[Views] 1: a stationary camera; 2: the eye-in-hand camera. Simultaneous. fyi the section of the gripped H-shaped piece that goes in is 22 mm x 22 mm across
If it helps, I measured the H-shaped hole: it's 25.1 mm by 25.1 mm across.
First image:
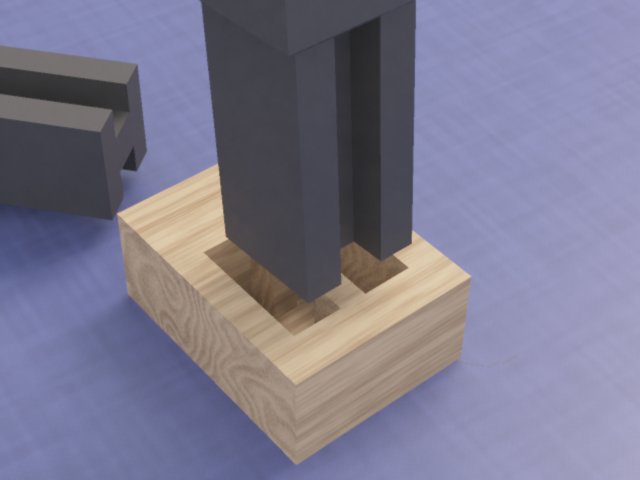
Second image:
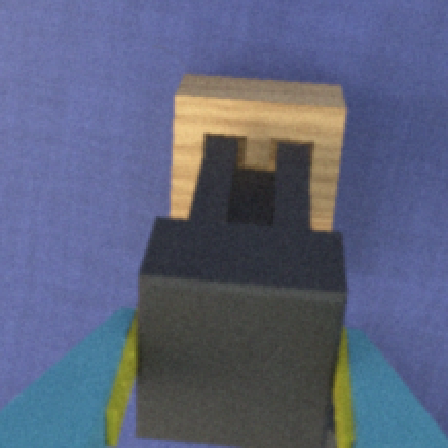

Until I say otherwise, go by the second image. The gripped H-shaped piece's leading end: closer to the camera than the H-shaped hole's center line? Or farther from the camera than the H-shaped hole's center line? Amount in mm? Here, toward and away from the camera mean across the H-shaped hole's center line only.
closer, 3.2 mm
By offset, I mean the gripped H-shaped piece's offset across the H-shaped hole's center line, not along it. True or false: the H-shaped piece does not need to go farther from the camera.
False
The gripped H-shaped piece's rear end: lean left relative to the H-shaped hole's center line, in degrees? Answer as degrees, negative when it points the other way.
+0.5
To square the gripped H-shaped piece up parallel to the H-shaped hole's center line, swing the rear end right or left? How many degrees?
right, 0.5°
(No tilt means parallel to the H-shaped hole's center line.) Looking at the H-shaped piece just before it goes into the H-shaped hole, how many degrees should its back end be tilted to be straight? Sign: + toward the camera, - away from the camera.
+4.4°
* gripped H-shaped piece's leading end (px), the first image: (318, 240)
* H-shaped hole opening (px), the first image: (305, 260)
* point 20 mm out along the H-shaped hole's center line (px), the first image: (305, 170)
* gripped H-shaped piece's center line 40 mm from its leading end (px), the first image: (308, 29)
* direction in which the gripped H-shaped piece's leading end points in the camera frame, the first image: [0.03, 0.77, 0.64]
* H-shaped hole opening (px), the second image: (254, 189)
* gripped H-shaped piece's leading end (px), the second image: (254, 186)
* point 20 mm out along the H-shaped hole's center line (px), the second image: (251, 222)
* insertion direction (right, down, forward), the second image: [0.07, -0.39, 0.92]
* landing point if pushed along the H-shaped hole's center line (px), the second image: (255, 176)
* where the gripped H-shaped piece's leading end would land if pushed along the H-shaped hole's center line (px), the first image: (317, 269)
